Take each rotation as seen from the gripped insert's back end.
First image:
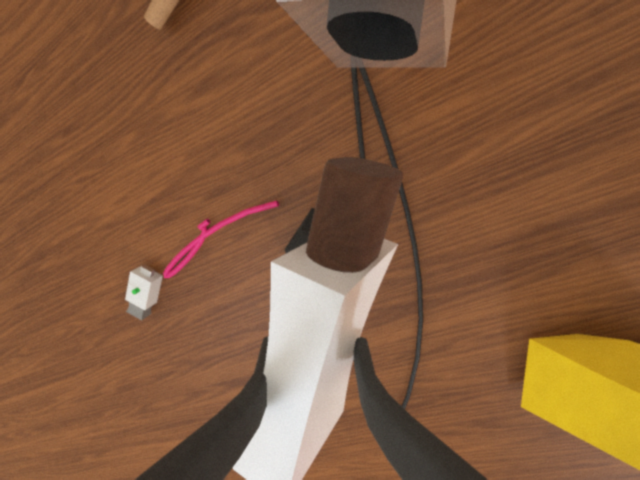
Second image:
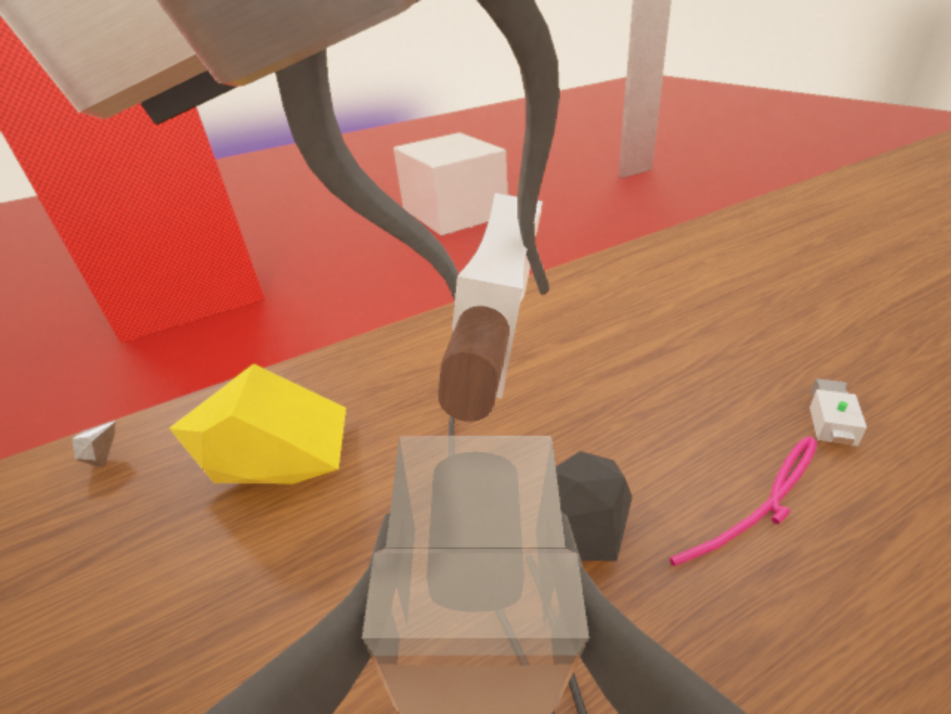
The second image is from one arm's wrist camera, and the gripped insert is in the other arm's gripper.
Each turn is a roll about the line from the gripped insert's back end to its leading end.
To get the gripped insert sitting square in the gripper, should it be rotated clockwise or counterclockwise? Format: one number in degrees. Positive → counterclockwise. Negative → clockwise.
-28.0
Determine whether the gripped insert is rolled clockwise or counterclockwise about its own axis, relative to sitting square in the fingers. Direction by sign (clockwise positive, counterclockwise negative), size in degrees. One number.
-28.0
